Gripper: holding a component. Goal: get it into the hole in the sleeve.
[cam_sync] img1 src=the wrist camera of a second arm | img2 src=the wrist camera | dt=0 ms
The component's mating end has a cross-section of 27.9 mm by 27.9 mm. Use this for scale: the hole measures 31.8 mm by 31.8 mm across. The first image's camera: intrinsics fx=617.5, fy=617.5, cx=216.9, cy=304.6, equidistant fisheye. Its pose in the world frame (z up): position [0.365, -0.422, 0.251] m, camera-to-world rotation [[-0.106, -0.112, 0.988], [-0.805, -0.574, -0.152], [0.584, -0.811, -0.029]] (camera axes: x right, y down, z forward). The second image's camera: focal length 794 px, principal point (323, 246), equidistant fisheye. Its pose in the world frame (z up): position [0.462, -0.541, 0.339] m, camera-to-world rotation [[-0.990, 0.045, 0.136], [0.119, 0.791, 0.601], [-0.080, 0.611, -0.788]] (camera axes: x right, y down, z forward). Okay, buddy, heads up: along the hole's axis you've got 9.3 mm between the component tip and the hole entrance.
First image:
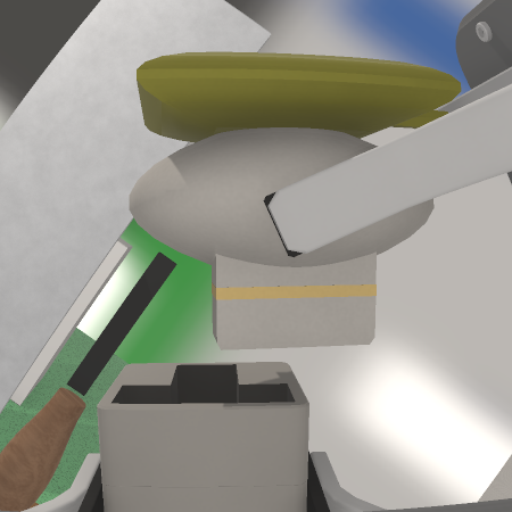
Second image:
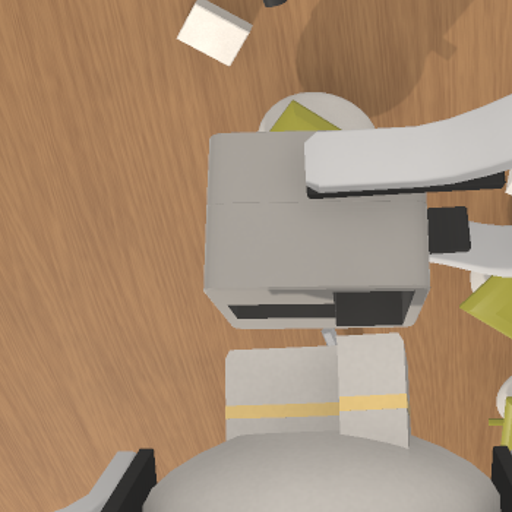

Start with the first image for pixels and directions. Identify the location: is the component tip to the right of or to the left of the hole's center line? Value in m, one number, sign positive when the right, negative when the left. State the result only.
0.0152

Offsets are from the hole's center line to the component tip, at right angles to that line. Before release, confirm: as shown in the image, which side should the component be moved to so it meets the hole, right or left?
Left

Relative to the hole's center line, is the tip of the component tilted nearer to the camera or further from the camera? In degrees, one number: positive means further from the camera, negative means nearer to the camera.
1.4

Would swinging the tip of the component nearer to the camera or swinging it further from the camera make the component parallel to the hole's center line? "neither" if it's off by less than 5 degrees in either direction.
neither

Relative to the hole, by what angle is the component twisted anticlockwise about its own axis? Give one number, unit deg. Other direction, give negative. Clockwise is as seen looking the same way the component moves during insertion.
5.3

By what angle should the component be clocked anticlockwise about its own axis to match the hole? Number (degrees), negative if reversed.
-5.3
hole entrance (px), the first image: (204, 381)
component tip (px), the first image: (282, 333)
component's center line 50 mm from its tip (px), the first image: (279, 75)
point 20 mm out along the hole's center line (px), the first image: (203, 279)
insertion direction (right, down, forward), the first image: [0.01, 0.99, 0.11]
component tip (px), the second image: (317, 350)
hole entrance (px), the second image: (320, 311)
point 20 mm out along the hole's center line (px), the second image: (320, 422)
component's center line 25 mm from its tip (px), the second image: (322, 508)
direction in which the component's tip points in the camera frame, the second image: [-0.03, -0.96, 0.27]
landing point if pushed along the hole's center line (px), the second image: (317, 293)
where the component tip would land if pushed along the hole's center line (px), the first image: (282, 380)
